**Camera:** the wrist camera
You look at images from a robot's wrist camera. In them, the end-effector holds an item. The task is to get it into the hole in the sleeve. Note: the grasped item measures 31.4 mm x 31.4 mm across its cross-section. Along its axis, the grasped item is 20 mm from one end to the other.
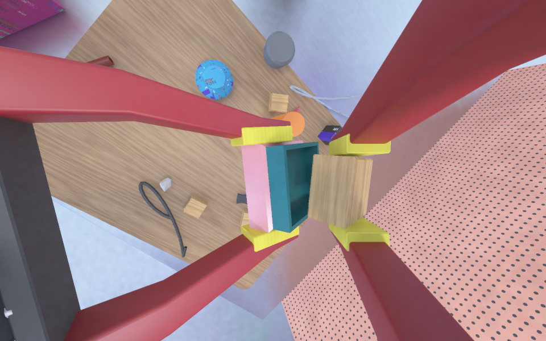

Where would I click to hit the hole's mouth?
(306, 181)
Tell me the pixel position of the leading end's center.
(323, 183)
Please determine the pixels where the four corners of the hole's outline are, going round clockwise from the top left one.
(286, 150), (317, 145), (320, 203), (291, 226)
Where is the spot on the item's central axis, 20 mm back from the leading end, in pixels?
(361, 190)
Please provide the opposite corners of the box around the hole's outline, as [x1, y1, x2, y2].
[286, 145, 320, 226]
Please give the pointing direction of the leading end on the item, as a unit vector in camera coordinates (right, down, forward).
[-0.77, -0.12, 0.63]
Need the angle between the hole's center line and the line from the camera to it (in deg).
65°
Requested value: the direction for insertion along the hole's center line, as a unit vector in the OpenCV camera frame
[-0.82, -0.01, 0.58]
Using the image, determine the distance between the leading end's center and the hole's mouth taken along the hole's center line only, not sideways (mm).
7.4 mm
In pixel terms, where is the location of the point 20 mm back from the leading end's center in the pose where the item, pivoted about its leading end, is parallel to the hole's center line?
(362, 185)
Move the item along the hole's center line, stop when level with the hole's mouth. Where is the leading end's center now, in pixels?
(310, 182)
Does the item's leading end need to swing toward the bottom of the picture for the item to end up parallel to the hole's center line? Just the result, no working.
yes
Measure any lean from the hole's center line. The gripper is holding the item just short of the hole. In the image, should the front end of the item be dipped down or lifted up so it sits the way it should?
down
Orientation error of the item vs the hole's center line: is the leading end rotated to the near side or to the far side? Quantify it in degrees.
far side, 4°
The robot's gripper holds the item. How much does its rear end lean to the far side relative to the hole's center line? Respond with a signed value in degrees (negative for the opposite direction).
-4
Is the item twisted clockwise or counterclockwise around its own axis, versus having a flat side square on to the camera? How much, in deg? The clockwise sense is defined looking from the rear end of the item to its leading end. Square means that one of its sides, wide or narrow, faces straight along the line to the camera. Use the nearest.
counterclockwise, 8°
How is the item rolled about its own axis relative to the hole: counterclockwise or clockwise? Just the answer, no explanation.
clockwise
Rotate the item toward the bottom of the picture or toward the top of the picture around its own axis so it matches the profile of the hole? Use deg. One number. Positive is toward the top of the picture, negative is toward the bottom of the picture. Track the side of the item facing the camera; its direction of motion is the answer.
-8
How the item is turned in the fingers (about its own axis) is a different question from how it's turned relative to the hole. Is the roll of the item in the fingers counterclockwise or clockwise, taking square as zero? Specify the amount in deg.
0°
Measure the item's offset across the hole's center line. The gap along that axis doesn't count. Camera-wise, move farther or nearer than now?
Nearer
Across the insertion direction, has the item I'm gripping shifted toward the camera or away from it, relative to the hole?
It has shifted away from the camera.
